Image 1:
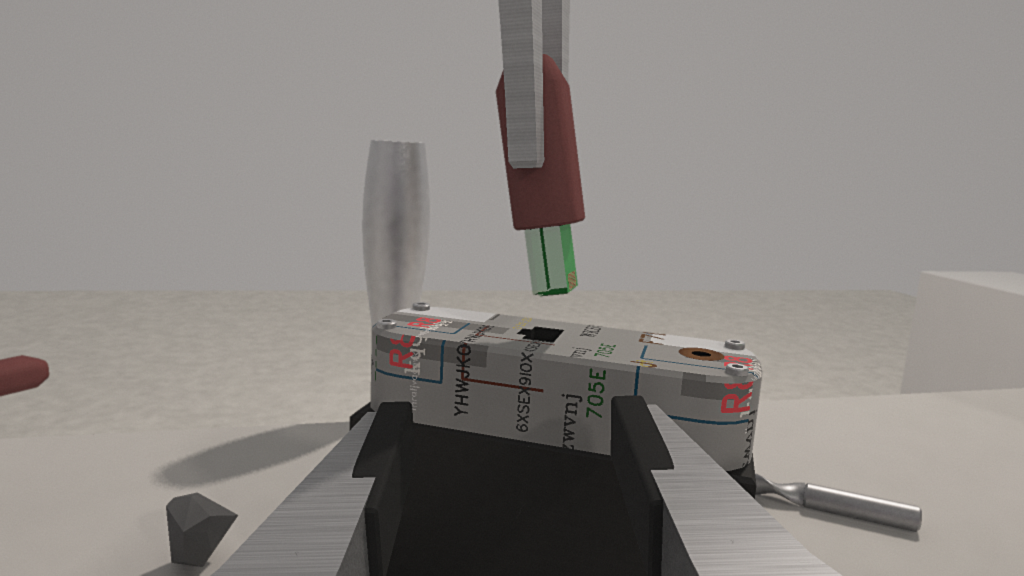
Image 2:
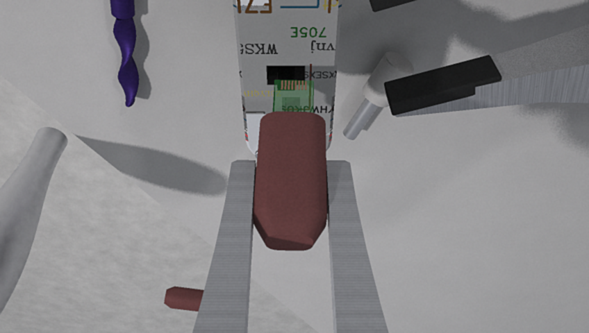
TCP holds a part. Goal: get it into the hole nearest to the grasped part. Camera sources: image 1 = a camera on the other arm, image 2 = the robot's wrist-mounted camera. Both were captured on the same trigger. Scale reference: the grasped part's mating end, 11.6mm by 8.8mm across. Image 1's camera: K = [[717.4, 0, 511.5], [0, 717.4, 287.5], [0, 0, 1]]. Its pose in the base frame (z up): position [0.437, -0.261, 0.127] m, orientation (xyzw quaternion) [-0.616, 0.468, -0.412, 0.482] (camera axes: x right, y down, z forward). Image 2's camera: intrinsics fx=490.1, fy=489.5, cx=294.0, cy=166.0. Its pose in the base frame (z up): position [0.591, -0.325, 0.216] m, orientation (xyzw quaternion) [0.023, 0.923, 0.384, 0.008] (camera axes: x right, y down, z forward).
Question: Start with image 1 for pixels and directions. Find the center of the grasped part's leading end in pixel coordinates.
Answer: (558, 291)
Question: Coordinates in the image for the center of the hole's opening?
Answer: (543, 334)
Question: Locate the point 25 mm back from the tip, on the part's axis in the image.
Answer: (544, 180)
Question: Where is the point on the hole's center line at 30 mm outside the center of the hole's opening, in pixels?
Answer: (552, 205)
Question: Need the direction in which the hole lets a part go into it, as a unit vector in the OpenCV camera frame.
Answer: [-0.06, 0.98, 0.20]
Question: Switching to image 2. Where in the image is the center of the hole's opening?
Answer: (285, 75)
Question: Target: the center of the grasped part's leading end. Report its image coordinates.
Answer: (294, 87)
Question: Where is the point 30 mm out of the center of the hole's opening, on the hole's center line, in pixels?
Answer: (285, 137)
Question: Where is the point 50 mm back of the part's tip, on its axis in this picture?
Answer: (289, 239)
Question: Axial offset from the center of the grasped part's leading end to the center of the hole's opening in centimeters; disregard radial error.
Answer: 1.1 cm
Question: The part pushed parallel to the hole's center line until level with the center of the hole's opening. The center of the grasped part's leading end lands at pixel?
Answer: (294, 66)
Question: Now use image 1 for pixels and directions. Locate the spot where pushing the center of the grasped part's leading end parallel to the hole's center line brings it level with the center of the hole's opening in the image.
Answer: (555, 338)
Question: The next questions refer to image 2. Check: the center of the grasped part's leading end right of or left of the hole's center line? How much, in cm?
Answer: Right, 0.3 cm
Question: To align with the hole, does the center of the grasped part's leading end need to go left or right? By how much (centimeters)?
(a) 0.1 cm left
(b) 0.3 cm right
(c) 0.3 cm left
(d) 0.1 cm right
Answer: c
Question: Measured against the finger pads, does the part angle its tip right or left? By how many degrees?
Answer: Right, 2°
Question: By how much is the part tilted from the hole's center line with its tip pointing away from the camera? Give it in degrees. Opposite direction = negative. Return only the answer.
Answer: -12
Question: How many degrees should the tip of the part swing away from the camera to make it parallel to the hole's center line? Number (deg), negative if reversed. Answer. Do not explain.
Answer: 12
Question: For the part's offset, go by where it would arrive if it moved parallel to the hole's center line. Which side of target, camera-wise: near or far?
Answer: Near.
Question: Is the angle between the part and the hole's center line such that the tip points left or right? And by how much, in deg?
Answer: Right, 1°
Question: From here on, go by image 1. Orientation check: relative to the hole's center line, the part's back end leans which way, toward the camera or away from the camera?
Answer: Away
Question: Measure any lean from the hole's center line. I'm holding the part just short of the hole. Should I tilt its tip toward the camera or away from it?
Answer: Away from the camera.
